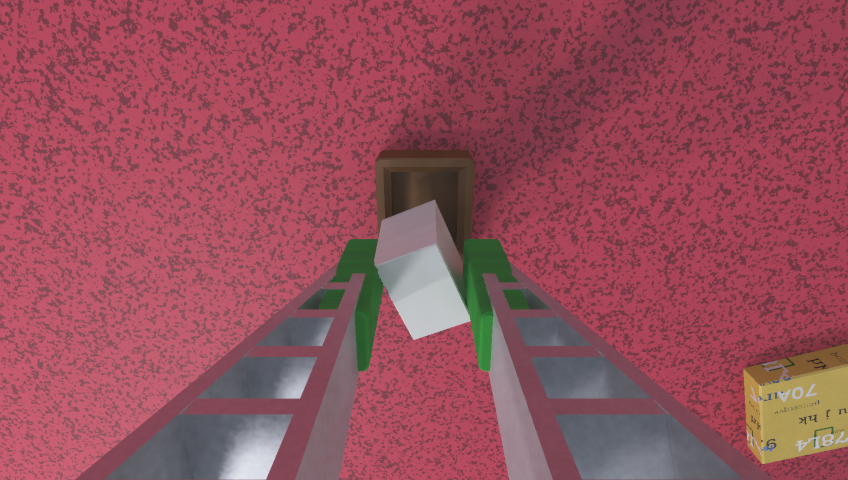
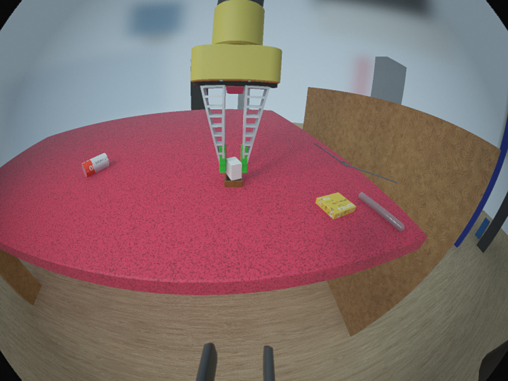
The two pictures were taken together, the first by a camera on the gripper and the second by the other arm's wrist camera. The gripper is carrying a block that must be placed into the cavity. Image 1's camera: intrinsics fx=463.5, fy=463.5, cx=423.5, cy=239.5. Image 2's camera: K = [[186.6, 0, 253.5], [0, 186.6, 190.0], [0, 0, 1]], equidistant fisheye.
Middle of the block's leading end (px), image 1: (424, 244)
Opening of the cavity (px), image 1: (424, 218)
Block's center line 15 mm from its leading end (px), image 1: (424, 271)
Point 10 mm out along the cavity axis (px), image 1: (424, 231)
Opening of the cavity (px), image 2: (233, 175)
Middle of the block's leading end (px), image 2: (233, 175)
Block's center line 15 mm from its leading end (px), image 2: (233, 167)
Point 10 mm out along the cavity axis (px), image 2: (233, 170)
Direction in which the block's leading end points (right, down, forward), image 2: [-0.06, 0.81, 0.59]
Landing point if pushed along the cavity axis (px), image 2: (233, 177)
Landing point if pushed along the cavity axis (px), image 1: (424, 239)
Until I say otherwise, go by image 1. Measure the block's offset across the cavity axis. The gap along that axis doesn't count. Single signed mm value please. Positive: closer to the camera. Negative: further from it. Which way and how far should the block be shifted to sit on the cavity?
6.6
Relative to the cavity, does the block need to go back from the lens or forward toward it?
Forward toward the lens, 6.6 mm.
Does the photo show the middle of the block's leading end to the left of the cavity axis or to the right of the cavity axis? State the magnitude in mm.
0.0 mm
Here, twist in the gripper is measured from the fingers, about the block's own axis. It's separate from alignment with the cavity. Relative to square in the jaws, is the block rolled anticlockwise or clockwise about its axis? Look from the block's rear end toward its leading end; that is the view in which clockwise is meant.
Anticlockwise
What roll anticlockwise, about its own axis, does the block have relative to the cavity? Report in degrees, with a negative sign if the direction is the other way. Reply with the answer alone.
23
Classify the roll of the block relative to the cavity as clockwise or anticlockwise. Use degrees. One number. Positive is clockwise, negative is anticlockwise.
-23
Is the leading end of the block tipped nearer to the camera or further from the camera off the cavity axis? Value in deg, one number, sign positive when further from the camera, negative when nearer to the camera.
-4
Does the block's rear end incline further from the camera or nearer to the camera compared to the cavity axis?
Further
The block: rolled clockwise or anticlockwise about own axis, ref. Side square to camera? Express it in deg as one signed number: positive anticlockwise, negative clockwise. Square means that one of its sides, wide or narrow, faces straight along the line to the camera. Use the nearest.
23
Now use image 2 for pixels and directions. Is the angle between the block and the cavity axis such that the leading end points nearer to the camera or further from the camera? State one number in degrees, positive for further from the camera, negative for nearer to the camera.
4
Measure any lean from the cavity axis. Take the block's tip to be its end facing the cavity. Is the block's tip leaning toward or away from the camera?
It's leaning away from the camera.
